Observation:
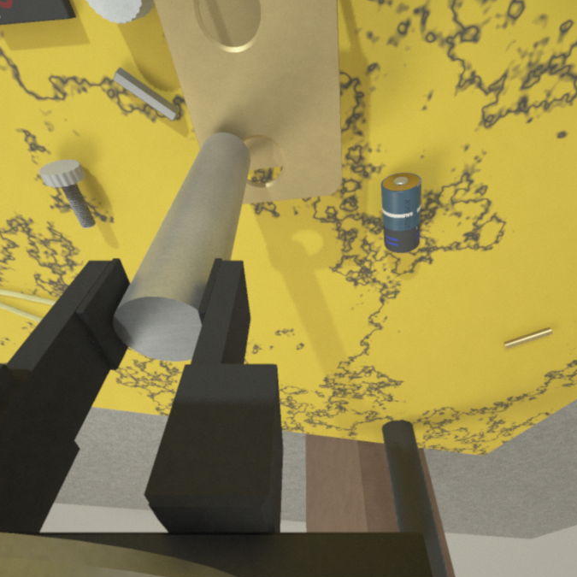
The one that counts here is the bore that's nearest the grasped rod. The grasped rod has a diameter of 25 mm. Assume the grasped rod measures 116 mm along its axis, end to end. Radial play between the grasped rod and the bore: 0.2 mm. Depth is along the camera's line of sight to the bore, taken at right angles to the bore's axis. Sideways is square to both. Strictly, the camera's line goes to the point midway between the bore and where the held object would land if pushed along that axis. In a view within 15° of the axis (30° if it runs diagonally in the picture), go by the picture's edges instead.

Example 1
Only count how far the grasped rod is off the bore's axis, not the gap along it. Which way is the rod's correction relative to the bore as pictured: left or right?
Right
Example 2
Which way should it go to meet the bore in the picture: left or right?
Right
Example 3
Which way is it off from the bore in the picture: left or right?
Left
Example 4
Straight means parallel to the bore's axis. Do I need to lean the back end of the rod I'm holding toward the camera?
No.
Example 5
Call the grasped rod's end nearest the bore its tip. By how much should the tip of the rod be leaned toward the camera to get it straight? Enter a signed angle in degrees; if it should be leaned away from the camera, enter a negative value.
2°
